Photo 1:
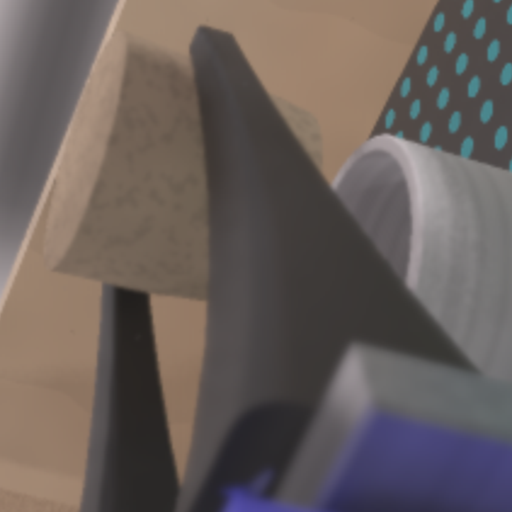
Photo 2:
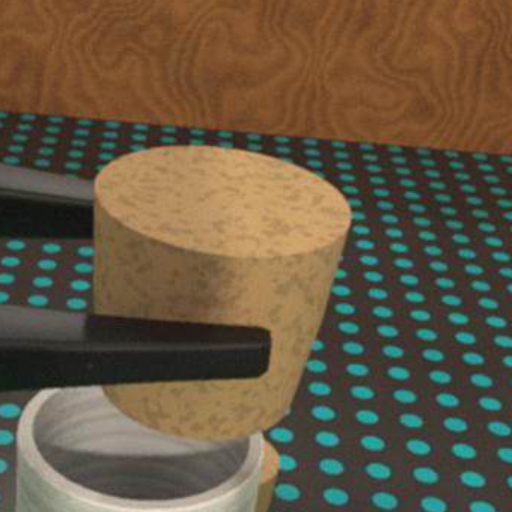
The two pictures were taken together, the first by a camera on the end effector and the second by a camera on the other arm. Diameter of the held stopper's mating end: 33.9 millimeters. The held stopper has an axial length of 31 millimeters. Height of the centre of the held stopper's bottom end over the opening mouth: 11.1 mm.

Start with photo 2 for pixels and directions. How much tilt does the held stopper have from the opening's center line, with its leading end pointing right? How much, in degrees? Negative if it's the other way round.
-1

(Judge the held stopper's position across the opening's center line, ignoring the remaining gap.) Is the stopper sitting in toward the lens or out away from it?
in

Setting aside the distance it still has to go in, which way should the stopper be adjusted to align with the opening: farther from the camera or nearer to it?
Farther

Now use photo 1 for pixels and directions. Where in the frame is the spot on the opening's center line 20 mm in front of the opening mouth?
(227,231)

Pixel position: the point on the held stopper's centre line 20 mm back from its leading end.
(155,169)

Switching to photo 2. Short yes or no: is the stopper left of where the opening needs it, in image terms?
No

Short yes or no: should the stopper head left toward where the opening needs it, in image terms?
Yes

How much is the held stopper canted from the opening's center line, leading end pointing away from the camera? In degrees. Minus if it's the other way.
0

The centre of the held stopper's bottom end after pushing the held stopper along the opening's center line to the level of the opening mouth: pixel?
(188,440)

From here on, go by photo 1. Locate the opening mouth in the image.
(354,266)

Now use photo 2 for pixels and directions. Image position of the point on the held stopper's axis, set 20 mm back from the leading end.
(212,267)

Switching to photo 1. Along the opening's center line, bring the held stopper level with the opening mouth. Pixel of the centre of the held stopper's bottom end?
(348,227)

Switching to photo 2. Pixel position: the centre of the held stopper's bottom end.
(195,381)

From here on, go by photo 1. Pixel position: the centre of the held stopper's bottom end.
(280,207)

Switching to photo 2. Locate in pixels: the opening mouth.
(141,431)

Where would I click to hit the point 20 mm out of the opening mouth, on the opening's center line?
(151,323)
